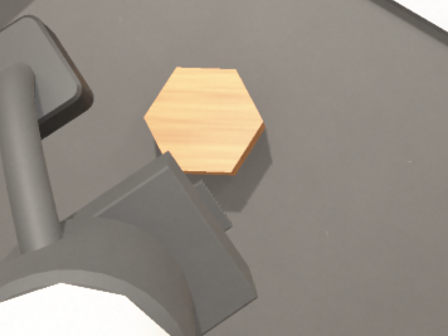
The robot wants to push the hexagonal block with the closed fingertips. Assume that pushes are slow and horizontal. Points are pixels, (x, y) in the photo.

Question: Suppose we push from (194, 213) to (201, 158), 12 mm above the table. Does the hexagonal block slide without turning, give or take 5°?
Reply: Yes
